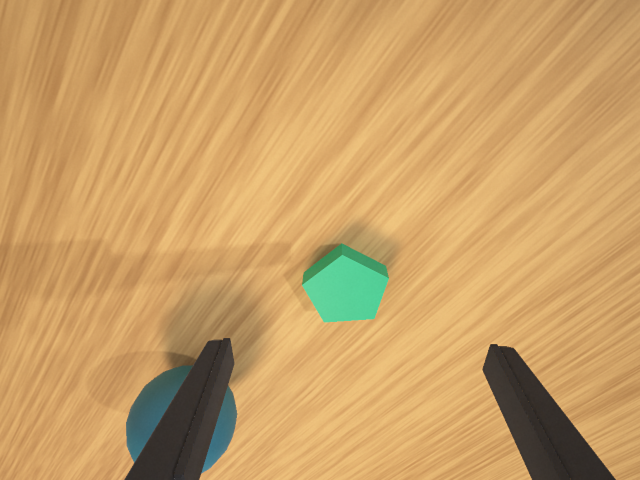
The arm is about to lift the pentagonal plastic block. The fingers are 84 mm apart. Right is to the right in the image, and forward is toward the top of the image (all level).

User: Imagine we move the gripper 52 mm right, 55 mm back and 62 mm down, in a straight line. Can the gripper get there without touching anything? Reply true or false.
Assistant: true

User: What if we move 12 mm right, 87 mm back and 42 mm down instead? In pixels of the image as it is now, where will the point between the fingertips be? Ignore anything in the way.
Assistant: (366, 409)
